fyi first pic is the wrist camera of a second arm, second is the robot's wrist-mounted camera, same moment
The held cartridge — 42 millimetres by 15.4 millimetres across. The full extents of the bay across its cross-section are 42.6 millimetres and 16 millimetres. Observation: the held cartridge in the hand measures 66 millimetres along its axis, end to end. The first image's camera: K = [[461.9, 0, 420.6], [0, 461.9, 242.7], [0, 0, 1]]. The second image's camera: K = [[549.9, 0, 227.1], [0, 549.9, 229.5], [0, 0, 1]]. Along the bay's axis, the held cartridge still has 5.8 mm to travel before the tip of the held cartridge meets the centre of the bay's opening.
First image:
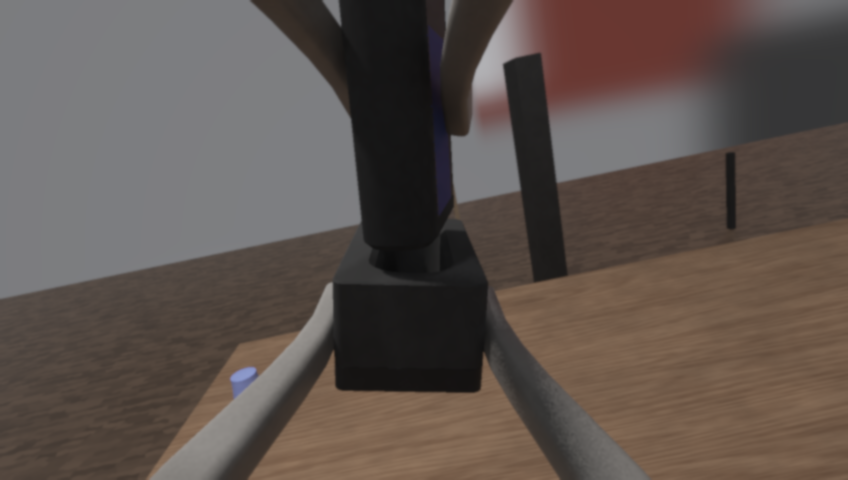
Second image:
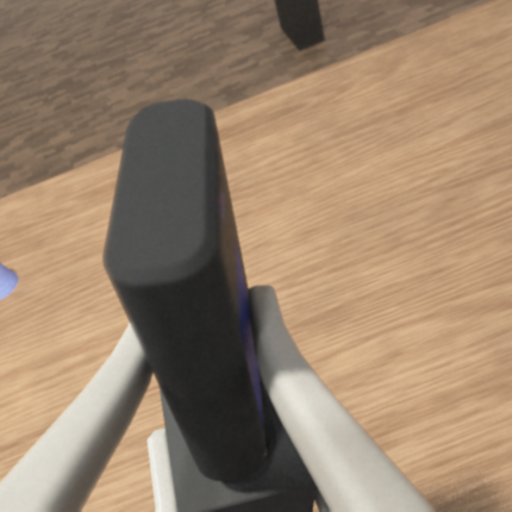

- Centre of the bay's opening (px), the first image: (411, 242)
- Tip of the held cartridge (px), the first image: (415, 226)
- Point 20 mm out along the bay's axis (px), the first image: (413, 162)
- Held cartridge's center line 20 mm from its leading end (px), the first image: (408, 139)
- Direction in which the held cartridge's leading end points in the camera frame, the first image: [0.07, 0.96, 0.28]
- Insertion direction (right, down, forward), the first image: [-0.03, 0.96, 0.27]
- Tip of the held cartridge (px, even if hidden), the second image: (228, 390)
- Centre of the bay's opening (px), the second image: (221, 382)
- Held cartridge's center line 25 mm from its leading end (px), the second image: (210, 328)
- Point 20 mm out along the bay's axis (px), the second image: (215, 334)
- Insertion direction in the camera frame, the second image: [0.06, 0.73, 0.68]
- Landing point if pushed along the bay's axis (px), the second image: (230, 403)
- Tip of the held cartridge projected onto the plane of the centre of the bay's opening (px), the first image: (414, 249)
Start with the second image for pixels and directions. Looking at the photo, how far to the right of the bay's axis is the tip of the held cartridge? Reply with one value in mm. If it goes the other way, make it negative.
1.4
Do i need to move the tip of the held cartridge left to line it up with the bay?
Yes
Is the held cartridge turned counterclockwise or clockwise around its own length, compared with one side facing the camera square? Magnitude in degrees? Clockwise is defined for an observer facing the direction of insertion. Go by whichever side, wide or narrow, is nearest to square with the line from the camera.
13.3° clockwise
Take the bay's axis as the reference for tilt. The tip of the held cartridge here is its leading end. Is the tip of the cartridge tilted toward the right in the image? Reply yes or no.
yes
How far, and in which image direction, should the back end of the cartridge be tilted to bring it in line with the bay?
5.3° to the right
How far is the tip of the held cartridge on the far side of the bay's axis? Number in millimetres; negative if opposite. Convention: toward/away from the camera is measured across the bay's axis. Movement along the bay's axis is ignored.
-5.9
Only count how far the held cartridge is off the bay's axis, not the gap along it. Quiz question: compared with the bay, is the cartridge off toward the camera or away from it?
Toward it
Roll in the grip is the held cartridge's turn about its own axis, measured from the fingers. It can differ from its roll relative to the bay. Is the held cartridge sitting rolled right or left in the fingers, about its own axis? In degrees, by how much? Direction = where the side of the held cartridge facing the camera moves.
0.2° right
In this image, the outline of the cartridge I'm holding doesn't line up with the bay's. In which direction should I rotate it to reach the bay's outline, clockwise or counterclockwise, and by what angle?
Counterclockwise, 11.1°.
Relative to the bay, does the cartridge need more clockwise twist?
No.
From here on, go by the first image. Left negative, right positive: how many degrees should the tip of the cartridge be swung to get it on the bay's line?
-5.3°
